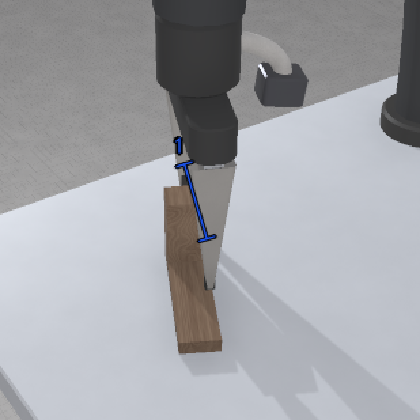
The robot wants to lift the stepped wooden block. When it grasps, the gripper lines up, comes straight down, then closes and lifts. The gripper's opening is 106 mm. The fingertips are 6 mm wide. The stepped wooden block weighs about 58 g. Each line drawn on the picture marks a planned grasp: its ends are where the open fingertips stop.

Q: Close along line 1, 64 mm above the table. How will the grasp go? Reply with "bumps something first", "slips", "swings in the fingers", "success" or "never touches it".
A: success
